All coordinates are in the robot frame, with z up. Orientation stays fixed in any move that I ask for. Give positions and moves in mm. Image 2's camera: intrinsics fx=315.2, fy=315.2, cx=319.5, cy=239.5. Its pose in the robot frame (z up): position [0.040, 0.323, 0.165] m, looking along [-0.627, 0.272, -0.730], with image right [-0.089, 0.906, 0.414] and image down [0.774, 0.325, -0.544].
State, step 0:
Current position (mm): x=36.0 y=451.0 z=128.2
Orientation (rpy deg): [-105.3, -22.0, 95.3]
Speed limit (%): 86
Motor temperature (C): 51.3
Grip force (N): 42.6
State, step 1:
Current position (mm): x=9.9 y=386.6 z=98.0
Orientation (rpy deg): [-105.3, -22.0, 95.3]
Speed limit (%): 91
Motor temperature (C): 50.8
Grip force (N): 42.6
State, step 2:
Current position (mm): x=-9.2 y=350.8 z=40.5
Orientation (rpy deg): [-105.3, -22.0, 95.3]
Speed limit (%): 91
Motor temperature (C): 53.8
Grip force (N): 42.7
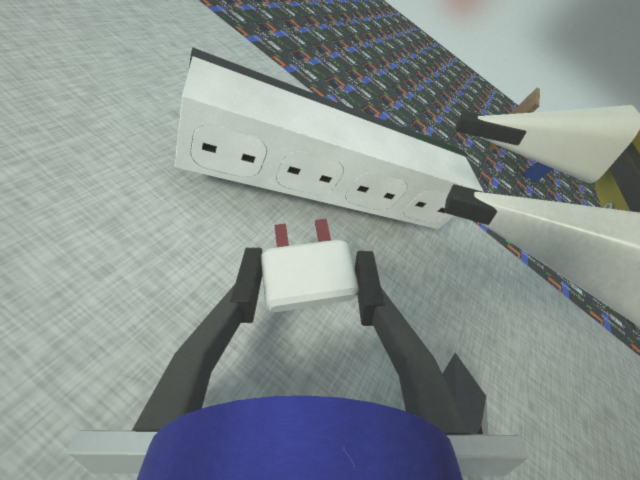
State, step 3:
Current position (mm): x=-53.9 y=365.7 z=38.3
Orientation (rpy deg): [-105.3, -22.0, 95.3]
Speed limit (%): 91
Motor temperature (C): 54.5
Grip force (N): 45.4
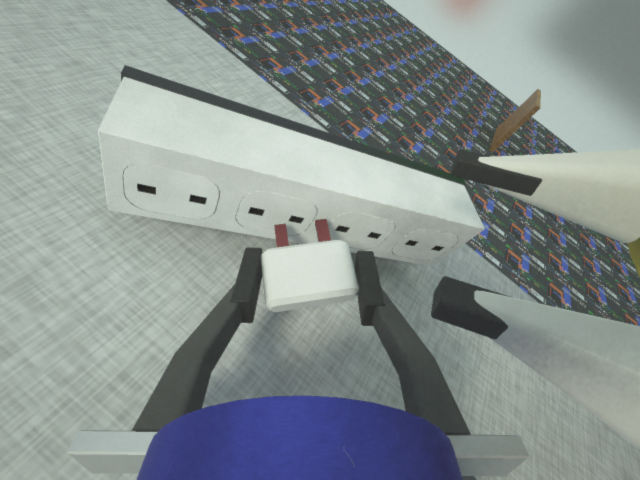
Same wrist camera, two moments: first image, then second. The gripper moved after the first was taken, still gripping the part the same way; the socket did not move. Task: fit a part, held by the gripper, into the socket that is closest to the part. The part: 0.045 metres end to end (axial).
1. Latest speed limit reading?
91%
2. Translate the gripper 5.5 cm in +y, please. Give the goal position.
x=-53.9 y=420.7 z=38.3
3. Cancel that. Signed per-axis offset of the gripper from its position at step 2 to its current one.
x=-44.7 y=14.9 z=-2.2
